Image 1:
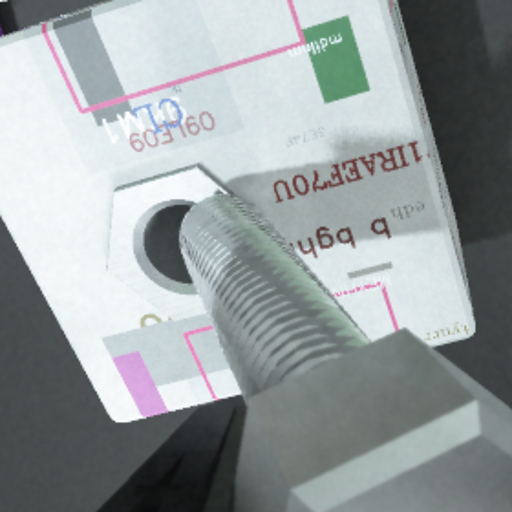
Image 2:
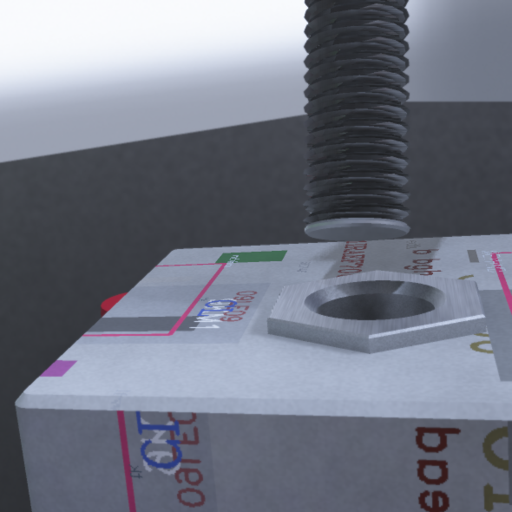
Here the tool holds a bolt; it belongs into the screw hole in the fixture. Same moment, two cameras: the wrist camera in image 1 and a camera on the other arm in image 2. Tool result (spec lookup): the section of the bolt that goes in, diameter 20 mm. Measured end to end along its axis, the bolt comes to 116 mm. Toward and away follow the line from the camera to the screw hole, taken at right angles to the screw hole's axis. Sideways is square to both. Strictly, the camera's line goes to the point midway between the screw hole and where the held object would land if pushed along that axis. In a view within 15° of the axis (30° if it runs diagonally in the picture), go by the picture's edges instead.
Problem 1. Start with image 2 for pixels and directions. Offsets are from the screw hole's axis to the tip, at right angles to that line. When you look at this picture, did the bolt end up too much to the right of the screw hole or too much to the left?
left

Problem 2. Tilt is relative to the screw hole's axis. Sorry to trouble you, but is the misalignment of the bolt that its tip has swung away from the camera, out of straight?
No

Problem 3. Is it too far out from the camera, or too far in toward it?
Too far out from the camera, 13.2 mm.

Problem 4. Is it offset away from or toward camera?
Away

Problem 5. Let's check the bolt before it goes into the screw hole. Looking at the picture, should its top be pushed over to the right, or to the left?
Left

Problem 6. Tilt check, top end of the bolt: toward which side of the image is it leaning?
Right
